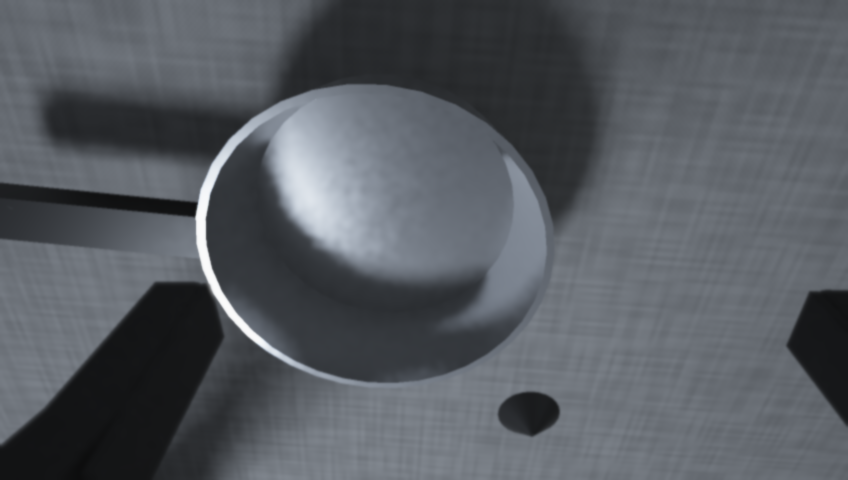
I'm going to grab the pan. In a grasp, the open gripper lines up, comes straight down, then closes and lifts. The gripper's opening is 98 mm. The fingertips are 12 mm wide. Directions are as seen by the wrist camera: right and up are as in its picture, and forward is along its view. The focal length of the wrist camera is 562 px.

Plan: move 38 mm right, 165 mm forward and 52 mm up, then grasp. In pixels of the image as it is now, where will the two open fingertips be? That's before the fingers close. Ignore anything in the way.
(430, 154) and (642, 155)

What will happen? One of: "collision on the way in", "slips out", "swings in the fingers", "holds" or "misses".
swings in the fingers
